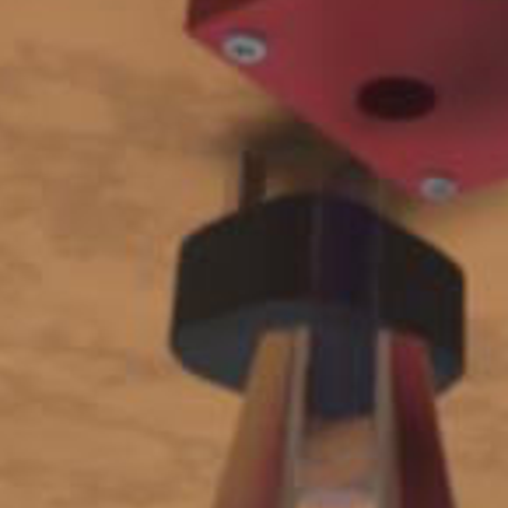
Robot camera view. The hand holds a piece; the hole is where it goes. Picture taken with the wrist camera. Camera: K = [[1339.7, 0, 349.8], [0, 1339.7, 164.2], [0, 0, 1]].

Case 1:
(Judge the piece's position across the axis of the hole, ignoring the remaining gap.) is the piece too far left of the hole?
yes
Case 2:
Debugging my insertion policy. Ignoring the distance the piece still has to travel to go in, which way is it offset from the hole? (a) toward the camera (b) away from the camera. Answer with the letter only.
b
